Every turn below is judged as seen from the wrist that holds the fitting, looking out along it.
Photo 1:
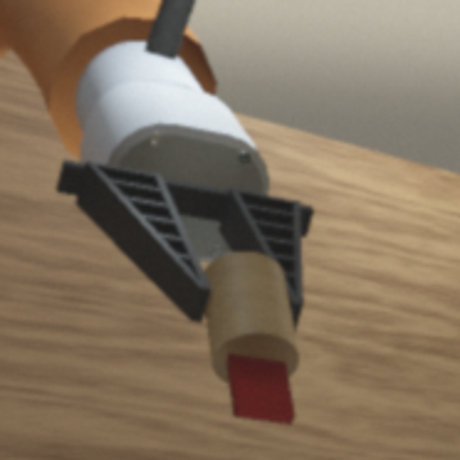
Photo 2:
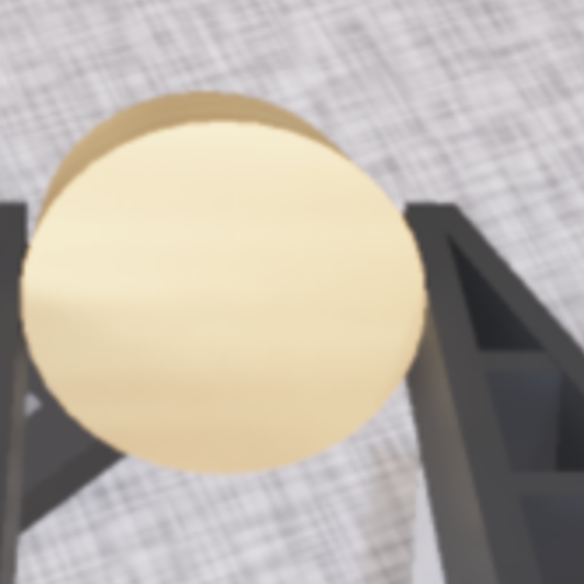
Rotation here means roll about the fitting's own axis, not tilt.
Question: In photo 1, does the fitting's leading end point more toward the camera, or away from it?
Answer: toward
